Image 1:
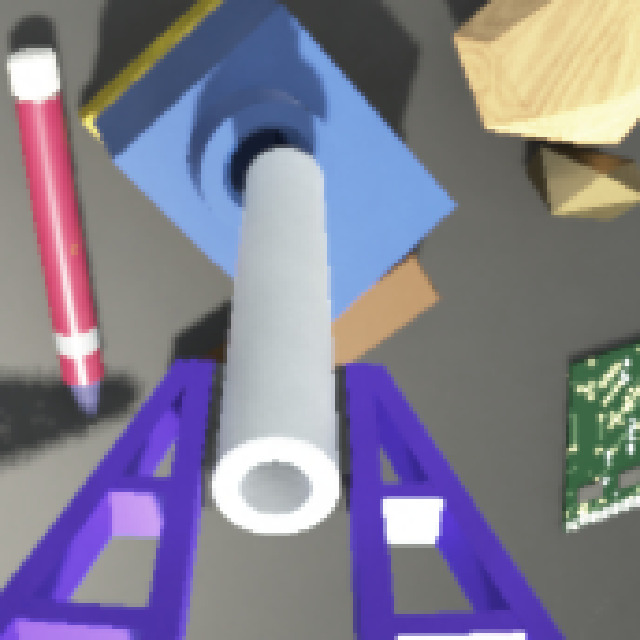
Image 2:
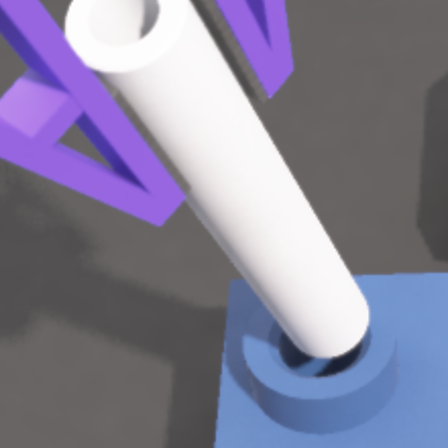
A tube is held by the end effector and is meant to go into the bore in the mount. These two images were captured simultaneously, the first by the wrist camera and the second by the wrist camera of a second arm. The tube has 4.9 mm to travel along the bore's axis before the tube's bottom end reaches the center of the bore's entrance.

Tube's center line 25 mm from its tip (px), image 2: (287, 257)
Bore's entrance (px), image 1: (269, 169)
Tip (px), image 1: (284, 183)
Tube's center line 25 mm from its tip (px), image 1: (283, 243)
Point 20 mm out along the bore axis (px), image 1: (304, 205)
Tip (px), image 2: (328, 318)
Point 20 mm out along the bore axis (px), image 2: (308, 261)
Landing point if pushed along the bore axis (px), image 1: (276, 175)
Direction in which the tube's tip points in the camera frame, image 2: [0.12, 0.36, 0.92]
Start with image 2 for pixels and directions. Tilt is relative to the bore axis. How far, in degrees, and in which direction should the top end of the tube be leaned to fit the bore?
11° to the right
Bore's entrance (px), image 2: (319, 338)
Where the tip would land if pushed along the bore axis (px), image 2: (330, 336)
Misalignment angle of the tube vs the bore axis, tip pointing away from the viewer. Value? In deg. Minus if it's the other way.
15
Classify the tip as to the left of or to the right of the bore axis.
Right
